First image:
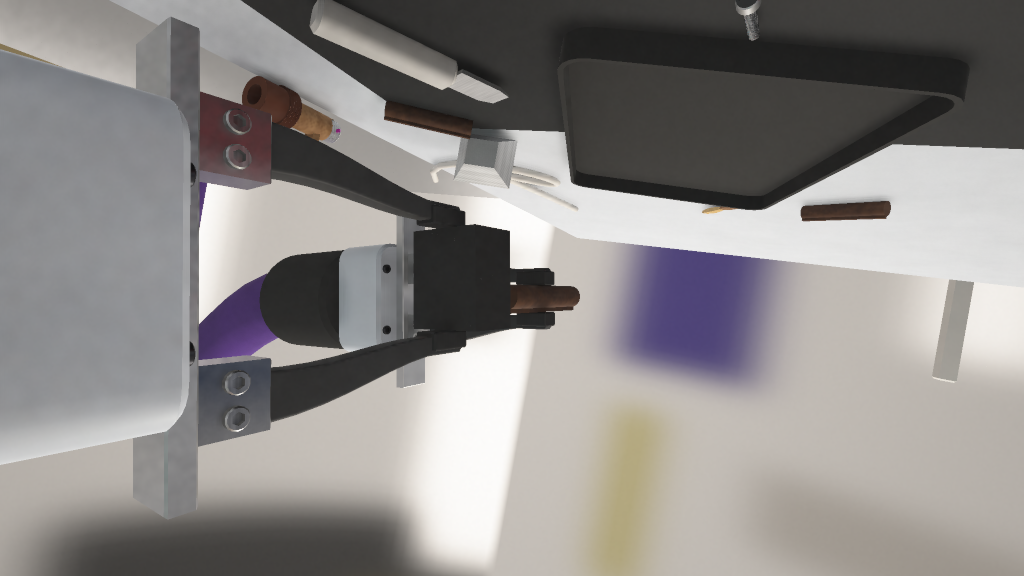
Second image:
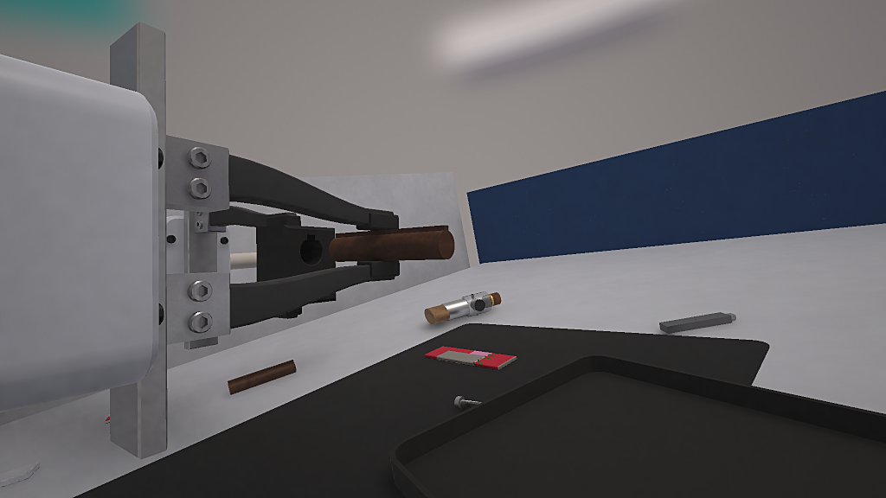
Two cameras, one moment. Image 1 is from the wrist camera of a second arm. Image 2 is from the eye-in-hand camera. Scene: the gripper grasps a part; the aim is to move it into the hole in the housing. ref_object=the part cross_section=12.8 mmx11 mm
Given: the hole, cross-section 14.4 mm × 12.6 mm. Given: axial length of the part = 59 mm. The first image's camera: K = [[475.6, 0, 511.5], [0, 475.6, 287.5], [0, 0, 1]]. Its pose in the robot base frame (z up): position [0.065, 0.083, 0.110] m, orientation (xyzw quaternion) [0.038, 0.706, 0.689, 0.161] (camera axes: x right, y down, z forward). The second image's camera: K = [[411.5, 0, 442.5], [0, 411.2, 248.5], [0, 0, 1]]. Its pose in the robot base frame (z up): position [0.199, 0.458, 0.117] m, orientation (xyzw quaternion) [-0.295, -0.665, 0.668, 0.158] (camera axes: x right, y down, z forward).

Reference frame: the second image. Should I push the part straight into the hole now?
Yes. It's lined up and straight, so push it straight in.
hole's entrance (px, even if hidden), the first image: [480, 296]
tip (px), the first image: [507, 296]
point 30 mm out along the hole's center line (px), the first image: [521, 295]
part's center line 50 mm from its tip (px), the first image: [562, 296]
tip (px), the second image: [338, 249]
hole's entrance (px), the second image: [311, 251]
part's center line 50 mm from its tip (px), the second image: [427, 245]
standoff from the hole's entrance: 18.3 mm
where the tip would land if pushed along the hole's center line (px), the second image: [312, 250]
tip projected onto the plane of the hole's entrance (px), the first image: [480, 297]
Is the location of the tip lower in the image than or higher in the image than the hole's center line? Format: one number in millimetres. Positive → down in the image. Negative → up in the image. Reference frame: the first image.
0.5
